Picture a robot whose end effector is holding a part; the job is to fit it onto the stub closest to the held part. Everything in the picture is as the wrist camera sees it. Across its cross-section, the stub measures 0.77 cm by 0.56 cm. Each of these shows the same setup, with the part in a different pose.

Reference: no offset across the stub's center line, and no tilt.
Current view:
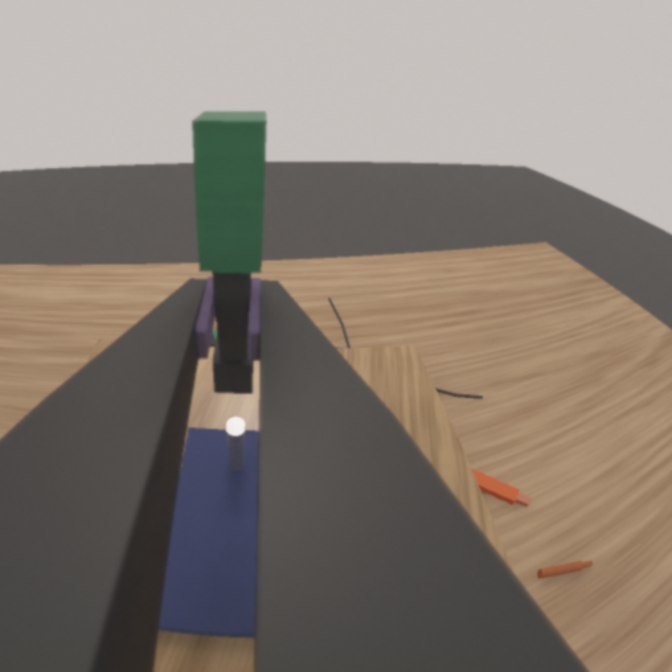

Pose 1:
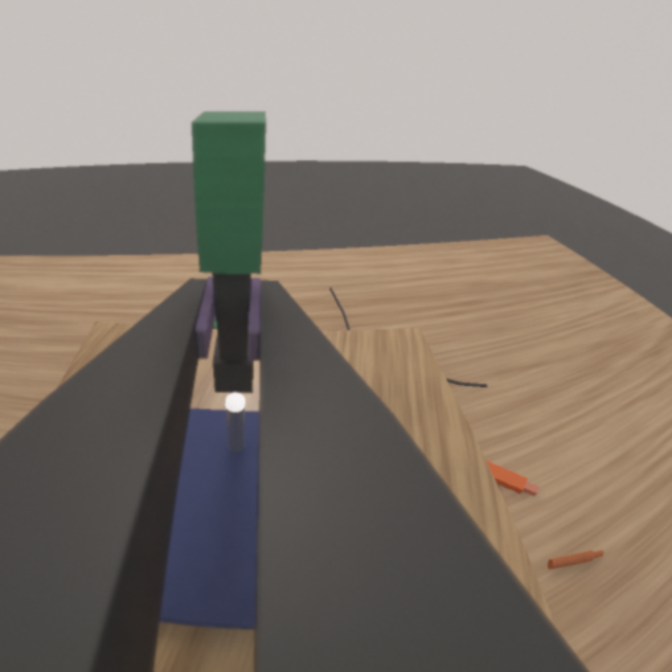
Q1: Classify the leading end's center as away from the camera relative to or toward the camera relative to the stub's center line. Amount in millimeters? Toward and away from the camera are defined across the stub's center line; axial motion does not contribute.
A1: 0.0 mm
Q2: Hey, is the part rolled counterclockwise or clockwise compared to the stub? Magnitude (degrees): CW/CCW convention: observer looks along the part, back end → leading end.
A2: 0 deg
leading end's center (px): (234, 378)

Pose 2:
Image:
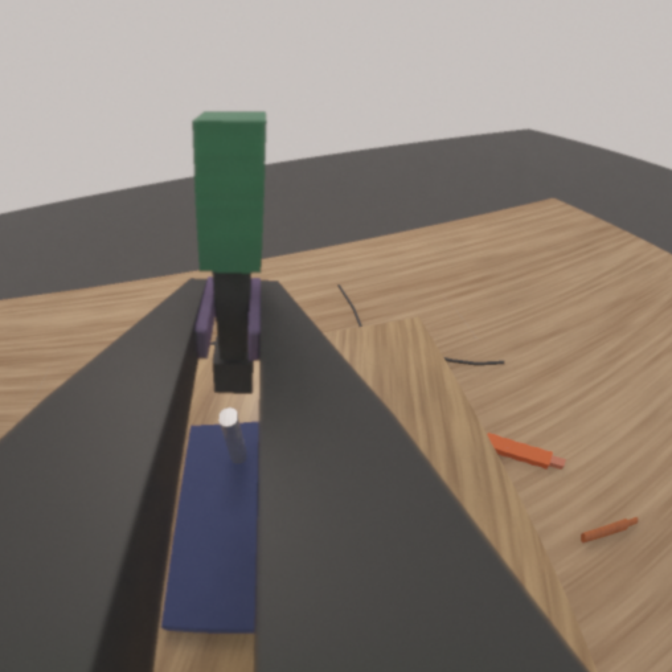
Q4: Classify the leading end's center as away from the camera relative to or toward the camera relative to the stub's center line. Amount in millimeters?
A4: 1.5 mm toward
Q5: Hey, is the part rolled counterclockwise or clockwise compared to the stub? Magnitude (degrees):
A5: 1 deg clockwise
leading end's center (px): (234, 379)
